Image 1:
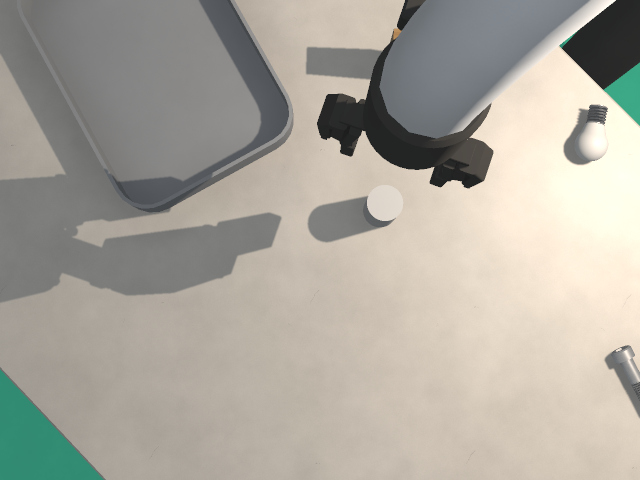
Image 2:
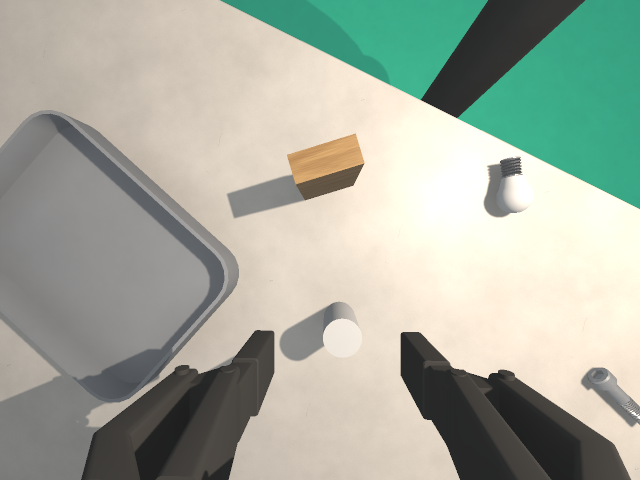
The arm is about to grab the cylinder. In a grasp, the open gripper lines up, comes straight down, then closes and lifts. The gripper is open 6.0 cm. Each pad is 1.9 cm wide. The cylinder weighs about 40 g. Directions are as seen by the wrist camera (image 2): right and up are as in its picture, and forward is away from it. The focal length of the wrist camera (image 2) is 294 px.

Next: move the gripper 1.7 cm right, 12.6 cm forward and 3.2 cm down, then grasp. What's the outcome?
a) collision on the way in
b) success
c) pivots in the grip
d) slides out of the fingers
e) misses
b

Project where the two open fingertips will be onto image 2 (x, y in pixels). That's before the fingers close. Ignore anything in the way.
[314, 334] and [380, 335]

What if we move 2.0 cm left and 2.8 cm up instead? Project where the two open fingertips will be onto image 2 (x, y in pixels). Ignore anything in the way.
[233, 294] and [359, 295]

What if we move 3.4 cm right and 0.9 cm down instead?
[344, 370] and [470, 372]
